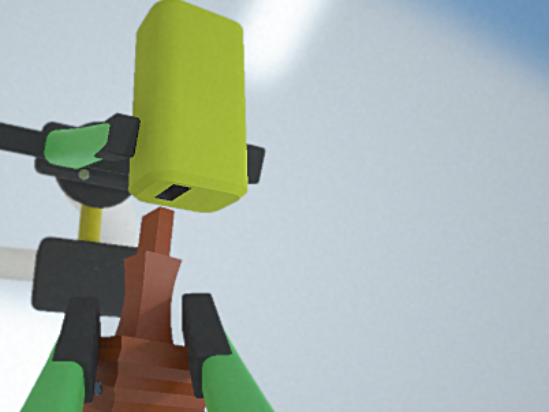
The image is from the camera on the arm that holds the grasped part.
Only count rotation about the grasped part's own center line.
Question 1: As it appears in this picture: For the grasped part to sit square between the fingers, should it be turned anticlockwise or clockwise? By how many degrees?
Anticlockwise, 27 deg
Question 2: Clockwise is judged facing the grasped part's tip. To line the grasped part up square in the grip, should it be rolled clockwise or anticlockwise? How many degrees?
Clockwise, 27 deg
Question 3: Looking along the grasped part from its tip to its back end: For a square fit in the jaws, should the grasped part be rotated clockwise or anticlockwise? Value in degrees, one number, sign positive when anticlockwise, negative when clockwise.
-27
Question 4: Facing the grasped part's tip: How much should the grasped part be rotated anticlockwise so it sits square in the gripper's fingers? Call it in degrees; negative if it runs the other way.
-27
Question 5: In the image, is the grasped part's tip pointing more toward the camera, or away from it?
Away
